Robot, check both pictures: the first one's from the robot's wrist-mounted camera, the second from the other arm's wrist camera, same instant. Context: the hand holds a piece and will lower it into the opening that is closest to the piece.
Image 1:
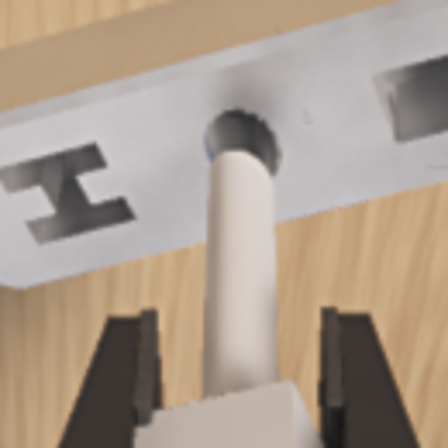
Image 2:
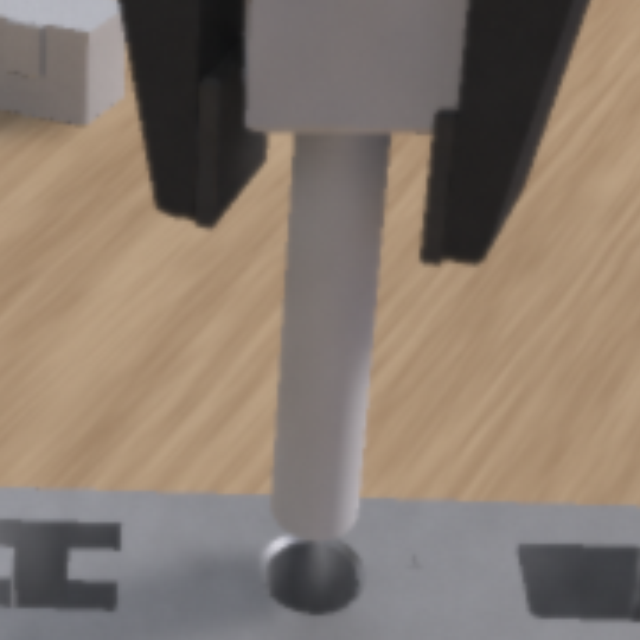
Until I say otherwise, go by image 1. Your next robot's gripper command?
It's lined up and straight, so guide it straight in.
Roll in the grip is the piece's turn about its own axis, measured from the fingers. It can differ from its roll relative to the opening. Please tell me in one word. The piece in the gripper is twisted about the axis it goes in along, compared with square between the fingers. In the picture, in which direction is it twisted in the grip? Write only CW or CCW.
CCW
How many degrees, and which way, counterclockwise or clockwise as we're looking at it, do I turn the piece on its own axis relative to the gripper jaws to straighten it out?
18 degrees clockwise
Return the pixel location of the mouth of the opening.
(243,148)
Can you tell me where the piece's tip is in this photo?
(241,185)
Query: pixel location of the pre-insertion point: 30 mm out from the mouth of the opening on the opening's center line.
(243,306)
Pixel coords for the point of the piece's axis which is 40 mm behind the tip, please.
(240,425)
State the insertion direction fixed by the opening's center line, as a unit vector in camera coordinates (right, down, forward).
[-0.02, -0.58, 0.82]
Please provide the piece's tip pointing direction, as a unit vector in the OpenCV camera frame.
[-0.02, -0.58, 0.82]
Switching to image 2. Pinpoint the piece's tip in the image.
(314,506)
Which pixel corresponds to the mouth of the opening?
(311,572)
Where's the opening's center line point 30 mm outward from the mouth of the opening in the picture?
(332,300)
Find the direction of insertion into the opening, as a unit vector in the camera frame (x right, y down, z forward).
[0.04, 0.83, 0.56]
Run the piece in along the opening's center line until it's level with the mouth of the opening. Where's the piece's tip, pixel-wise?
(309,572)
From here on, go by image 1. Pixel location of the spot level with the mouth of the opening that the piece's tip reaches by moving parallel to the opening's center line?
(241,148)
